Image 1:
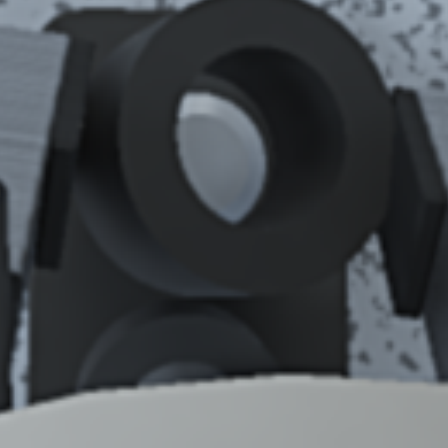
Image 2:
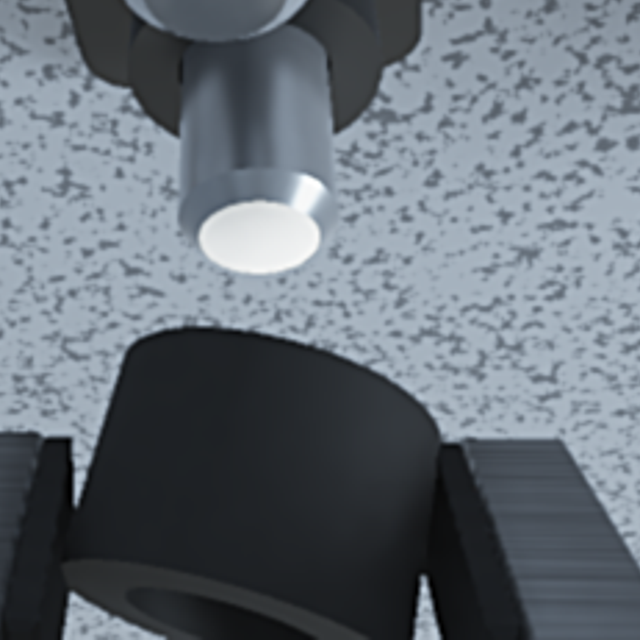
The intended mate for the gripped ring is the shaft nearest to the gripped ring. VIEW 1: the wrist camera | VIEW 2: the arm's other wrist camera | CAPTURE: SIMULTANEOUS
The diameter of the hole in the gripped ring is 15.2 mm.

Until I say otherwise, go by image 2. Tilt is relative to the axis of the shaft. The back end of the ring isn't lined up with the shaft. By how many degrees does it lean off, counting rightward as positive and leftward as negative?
-15°

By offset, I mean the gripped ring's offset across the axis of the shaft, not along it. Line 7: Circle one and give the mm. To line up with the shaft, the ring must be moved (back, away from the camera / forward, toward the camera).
Forward, toward the camera, 1.1 mm

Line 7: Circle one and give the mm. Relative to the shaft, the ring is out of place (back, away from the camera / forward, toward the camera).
Back, away from the camera, 1.1 mm

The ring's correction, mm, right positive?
-1.2 mm

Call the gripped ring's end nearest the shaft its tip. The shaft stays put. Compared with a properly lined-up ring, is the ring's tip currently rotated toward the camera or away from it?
The tip is rotated 8° toward the camera.
